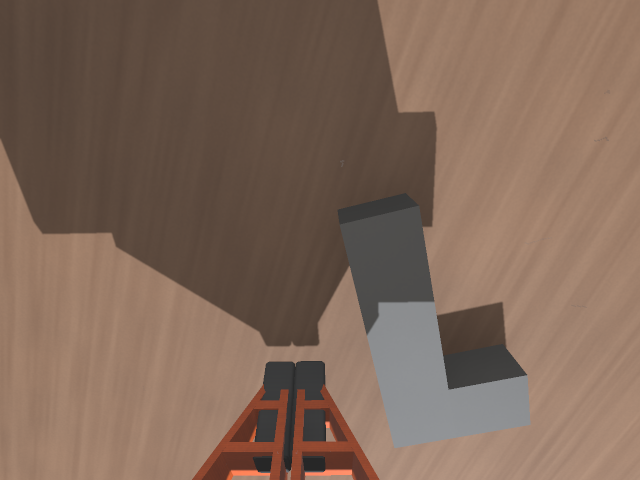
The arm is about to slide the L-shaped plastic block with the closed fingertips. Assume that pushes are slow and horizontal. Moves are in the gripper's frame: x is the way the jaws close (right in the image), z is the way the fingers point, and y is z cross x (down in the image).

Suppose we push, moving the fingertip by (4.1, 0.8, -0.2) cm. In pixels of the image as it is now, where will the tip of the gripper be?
(418, 388)

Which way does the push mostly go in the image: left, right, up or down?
right

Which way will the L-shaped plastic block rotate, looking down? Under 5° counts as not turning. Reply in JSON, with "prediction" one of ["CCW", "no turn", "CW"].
{"prediction": "CCW"}

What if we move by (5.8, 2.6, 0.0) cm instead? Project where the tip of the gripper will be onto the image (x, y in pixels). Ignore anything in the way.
(455, 407)
